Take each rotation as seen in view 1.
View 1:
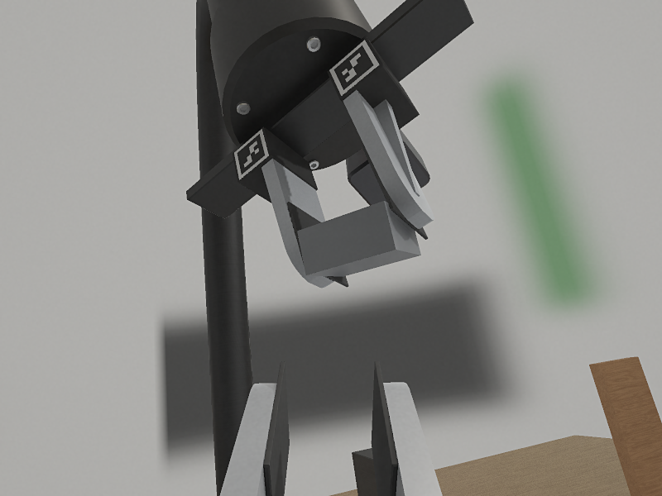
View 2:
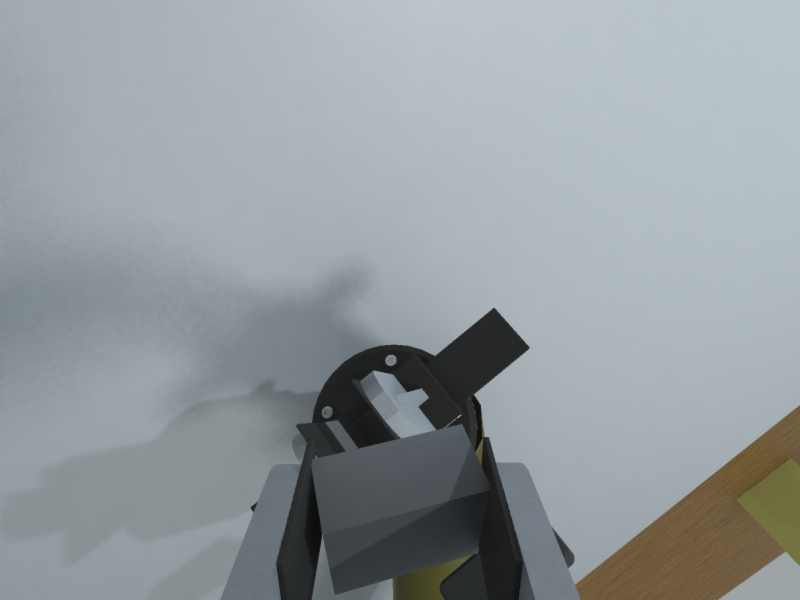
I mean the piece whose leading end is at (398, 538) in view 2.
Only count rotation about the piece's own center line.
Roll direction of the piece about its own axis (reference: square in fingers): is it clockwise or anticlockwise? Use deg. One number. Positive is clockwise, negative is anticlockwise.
+15
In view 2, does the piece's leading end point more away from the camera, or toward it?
Away
